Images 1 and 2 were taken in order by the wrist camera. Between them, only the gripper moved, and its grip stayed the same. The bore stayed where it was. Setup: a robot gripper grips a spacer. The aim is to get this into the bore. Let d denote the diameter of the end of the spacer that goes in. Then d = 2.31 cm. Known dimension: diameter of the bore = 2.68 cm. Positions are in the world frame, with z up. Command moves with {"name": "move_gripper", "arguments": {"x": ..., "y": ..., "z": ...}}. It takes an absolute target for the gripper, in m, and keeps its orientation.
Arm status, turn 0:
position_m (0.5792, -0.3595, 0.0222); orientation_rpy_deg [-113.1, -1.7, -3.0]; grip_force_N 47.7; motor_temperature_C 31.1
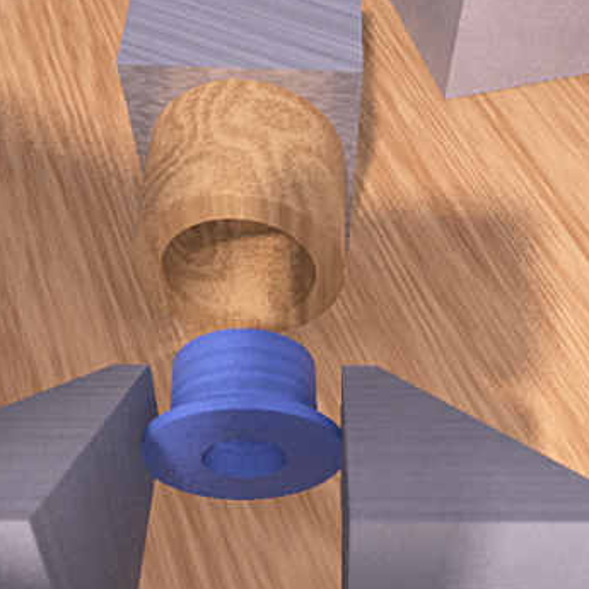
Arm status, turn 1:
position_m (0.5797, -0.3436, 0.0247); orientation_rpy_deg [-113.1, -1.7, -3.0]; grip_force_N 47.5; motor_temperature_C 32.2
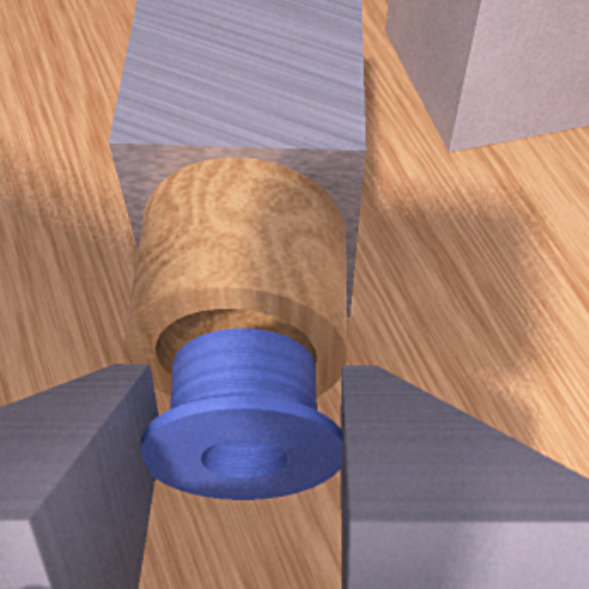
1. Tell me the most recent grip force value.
47.5 N
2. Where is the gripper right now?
(0.5797, -0.3436, 0.0247)
